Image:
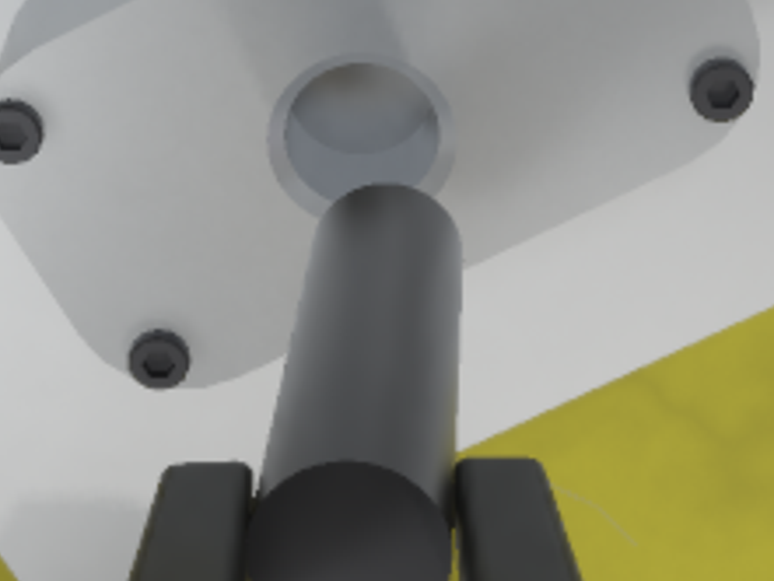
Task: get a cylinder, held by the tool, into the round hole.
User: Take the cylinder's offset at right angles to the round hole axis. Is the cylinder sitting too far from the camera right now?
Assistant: Yes
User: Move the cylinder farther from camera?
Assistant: No
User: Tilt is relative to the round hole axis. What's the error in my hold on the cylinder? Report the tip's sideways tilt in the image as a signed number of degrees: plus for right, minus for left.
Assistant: 3°
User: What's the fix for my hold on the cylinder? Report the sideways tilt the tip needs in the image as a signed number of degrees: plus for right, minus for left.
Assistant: -3°
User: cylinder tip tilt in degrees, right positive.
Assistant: 3
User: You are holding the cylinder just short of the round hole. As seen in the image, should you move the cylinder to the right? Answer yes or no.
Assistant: No
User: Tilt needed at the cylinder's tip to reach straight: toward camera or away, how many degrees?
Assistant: Toward, 6°
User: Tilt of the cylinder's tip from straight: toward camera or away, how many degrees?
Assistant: Away, 6°
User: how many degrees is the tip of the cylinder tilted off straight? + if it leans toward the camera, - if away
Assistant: -6°
